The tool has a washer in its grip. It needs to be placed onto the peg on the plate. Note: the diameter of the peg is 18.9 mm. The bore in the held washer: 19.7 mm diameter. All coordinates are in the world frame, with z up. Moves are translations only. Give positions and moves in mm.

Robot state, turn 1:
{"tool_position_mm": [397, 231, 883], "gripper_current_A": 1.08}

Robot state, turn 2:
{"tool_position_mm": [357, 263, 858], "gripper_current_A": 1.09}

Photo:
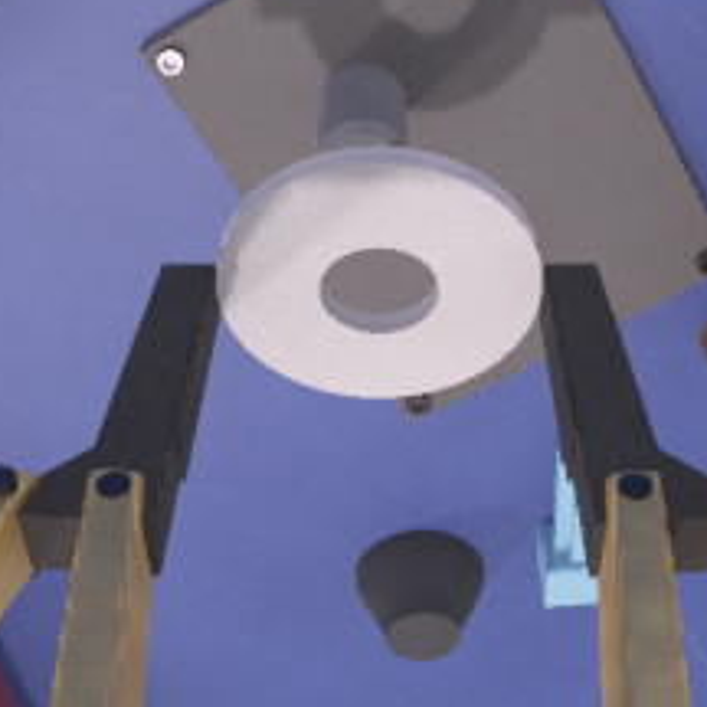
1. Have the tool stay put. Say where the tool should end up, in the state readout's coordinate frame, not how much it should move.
[357, 263, 858]
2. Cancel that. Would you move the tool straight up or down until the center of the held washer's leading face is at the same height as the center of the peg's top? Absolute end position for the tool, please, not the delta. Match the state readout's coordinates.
[357, 263, 817]
